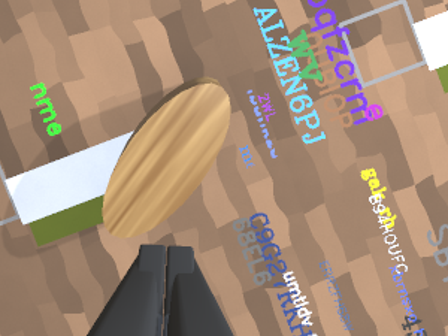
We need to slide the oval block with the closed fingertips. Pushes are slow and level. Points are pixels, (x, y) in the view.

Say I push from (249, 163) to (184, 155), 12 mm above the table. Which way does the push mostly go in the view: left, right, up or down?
left

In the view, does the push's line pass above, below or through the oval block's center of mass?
Through it

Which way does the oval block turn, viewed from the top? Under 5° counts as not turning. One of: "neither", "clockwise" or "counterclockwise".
neither
